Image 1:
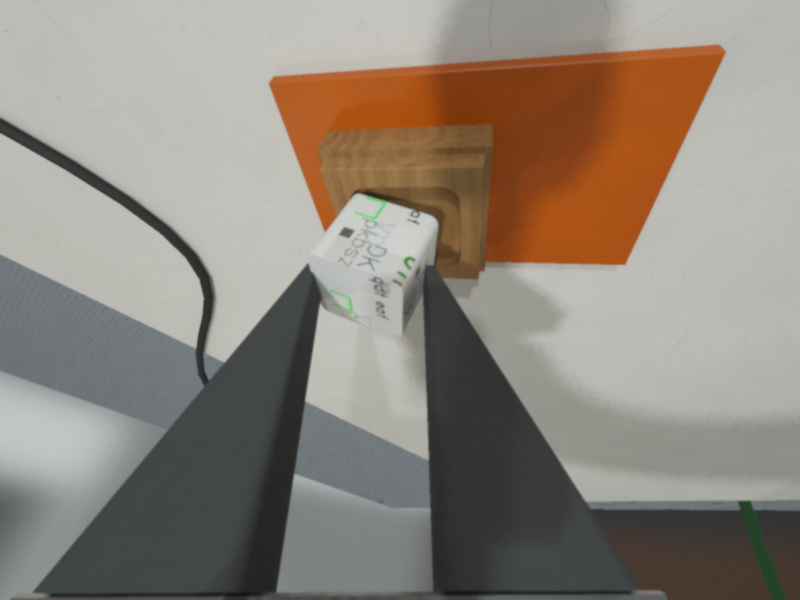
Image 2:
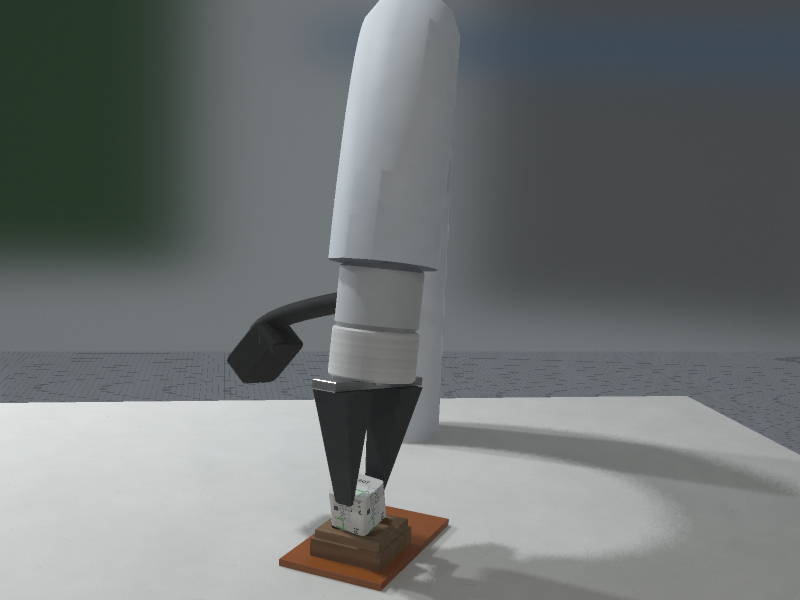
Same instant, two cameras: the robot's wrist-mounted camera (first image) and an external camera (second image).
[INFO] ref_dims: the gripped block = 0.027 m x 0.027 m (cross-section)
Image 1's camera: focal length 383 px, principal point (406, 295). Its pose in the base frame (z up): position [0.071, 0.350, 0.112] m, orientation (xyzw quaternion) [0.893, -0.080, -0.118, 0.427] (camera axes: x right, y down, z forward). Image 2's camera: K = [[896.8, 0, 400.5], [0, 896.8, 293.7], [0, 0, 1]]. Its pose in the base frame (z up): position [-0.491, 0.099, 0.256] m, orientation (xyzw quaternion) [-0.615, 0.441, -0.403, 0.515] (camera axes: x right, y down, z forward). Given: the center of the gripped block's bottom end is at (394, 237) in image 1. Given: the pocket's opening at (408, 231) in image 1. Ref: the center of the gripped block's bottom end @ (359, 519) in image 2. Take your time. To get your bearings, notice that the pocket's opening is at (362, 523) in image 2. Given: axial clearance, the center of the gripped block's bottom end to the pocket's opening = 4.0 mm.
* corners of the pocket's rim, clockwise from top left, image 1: (345, 188), (460, 186), (461, 267), (368, 265)
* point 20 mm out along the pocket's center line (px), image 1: (398, 278)
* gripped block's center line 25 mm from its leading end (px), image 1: (357, 298)
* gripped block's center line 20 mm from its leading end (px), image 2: (356, 493)
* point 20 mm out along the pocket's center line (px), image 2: (363, 494)
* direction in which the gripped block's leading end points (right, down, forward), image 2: [0.06, 0.93, 0.37]
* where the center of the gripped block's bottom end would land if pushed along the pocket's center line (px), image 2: (359, 525)
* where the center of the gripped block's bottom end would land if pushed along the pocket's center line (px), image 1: (396, 229)
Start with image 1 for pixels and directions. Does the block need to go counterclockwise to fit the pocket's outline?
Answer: Yes
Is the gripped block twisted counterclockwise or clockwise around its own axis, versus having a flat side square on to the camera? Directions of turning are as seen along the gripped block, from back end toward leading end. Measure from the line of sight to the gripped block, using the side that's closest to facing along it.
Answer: counterclockwise
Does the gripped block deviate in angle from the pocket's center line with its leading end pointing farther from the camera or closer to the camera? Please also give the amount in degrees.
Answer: closer, 4.4°
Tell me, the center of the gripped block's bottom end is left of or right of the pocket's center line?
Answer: left
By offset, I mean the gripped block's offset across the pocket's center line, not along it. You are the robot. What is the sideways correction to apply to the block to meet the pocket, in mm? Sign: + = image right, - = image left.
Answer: +4 mm
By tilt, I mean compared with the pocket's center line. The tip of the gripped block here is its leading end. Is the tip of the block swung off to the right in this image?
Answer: Yes.
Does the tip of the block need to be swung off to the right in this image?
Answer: No.
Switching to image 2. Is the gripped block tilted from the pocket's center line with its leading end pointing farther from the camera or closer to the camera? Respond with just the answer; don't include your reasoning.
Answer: farther
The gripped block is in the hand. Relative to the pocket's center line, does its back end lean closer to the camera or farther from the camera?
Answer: closer
